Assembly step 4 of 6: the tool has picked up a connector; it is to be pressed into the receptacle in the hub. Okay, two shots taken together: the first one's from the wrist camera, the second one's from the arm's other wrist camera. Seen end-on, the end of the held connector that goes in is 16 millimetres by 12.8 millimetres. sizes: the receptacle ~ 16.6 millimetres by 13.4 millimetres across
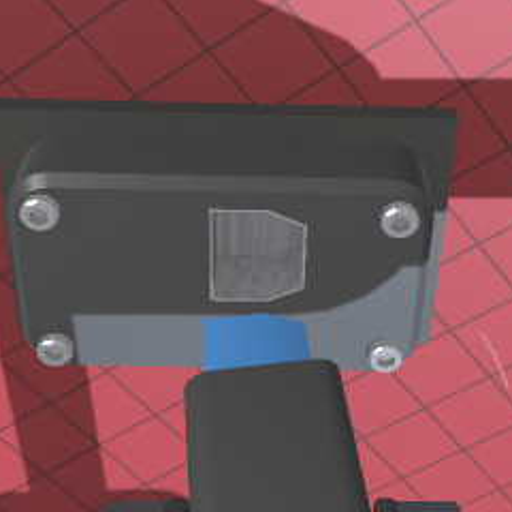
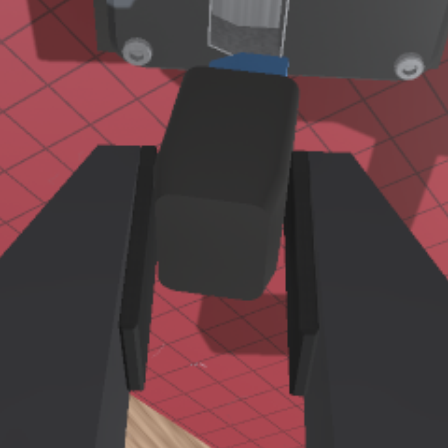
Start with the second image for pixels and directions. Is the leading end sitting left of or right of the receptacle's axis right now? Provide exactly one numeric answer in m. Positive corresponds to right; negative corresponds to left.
0.0000
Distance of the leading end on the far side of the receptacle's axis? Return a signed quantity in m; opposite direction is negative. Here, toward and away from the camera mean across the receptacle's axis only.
0.0009
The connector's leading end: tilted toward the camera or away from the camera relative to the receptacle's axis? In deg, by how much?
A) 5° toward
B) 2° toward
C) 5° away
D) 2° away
C
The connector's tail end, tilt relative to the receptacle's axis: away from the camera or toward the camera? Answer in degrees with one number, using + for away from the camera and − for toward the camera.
-5
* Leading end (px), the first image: (253, 355)
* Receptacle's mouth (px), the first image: (257, 256)
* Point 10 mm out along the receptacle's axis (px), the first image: (256, 307)
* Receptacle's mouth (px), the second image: (247, 20)
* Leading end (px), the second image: (247, 92)
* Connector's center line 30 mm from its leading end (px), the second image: (219, 215)
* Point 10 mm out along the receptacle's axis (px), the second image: (247, 54)
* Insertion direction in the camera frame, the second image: [0.02, -0.75, 0.66]
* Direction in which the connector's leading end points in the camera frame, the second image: [0.15, -0.69, 0.70]
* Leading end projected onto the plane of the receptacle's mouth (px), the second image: (247, 24)
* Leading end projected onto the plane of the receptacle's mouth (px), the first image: (257, 252)
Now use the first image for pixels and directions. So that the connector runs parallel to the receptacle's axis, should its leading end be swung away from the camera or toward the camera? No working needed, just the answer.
Away
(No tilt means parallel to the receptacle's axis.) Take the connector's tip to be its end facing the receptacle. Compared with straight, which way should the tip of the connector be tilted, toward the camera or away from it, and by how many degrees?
Away from the camera, 4°
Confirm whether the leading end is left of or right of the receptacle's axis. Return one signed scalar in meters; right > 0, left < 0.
-0.0001
